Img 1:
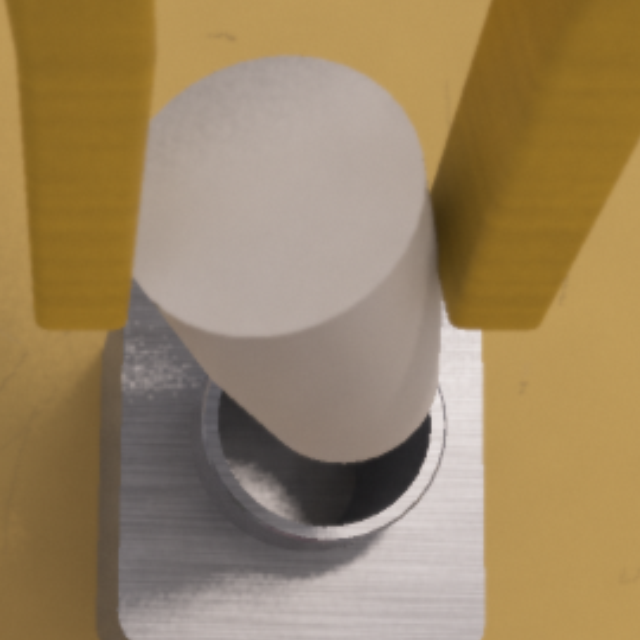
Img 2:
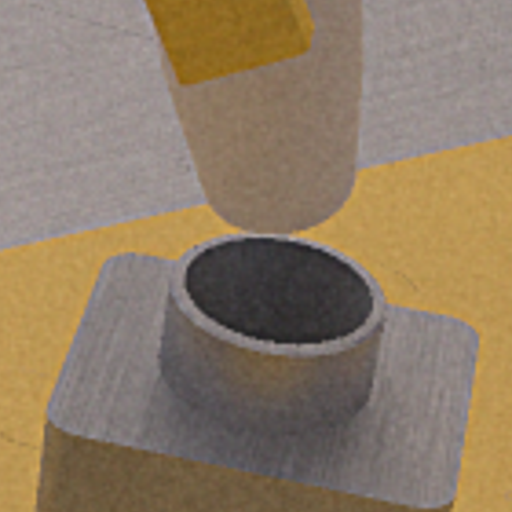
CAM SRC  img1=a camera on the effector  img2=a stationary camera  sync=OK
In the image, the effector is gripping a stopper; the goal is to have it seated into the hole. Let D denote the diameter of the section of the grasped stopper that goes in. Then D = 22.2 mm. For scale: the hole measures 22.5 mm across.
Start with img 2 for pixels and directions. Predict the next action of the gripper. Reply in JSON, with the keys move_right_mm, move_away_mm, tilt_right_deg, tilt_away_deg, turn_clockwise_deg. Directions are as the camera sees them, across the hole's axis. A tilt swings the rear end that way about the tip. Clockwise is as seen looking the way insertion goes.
{"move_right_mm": 2.1, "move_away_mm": 0.6, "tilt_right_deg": 11, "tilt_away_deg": 18, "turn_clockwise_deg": 0}
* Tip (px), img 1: (344, 376)
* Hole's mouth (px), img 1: (324, 421)
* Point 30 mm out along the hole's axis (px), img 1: (384, 370)
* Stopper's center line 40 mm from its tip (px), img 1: (266, 195)
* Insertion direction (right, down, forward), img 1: [0.05, 0.15, 0.99]
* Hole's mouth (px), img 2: (278, 289)
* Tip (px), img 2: (279, 176)
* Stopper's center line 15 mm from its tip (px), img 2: (267, 85)
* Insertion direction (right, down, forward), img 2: [-0.10, 0.84, 0.53]
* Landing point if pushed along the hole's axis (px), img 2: (260, 289)
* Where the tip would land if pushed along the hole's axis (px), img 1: (316, 401)
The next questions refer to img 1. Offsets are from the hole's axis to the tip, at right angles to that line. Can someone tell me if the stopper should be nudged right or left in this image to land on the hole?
It should be nudged right.
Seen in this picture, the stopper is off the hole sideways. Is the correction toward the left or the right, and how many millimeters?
Toward the right, 0.7 mm
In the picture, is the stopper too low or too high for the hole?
It's too high in the picture.
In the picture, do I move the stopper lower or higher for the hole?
Move it lower in the picture.
